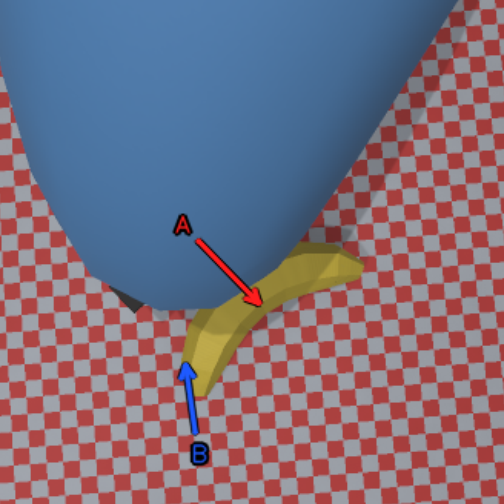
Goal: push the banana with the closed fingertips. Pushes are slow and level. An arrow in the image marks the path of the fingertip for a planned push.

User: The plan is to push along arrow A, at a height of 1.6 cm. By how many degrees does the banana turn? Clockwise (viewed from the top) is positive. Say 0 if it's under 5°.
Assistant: 0
